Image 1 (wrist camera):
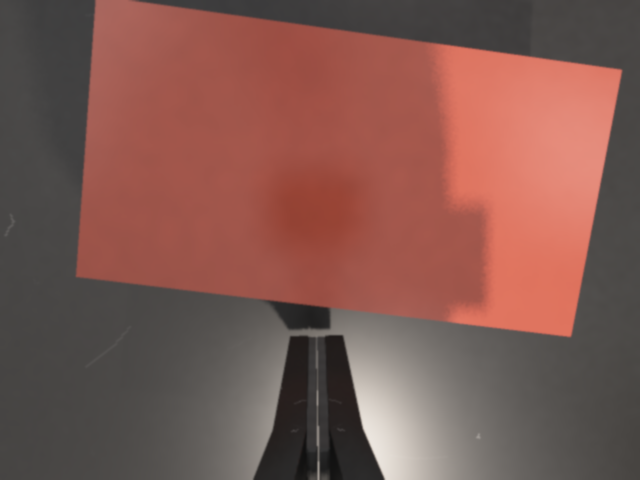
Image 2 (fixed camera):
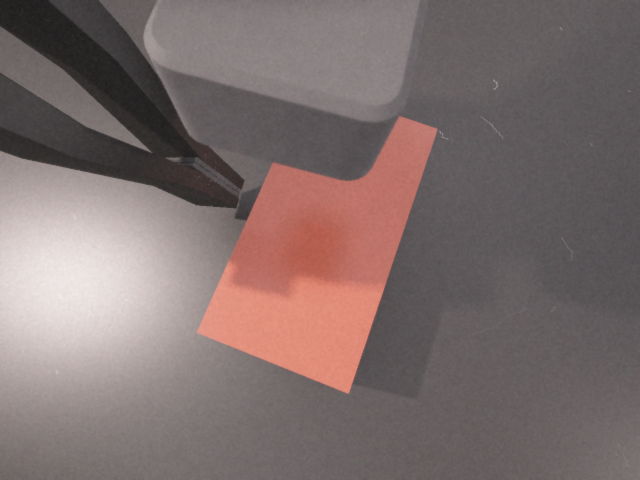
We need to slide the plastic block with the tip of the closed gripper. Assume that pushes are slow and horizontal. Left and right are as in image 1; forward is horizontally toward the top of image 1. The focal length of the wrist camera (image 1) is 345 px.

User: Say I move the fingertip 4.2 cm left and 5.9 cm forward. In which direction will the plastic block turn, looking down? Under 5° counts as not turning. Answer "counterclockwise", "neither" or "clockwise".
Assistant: clockwise

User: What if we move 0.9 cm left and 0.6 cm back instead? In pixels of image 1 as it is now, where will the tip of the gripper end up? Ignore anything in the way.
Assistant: (283, 388)

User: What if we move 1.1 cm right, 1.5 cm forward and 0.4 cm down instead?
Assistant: (354, 310)
